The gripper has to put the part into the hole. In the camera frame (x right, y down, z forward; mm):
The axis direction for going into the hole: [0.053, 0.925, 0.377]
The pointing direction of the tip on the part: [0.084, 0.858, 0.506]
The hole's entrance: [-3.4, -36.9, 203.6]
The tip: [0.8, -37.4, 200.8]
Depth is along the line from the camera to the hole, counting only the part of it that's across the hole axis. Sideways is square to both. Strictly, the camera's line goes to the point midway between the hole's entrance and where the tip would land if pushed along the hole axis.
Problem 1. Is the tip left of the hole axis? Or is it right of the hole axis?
right

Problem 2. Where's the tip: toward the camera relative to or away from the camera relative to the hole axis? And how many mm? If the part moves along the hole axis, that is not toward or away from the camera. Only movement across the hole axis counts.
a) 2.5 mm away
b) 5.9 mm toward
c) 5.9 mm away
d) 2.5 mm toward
d

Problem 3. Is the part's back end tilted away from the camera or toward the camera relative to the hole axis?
toward

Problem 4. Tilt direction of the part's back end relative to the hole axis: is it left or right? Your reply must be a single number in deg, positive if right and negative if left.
-2
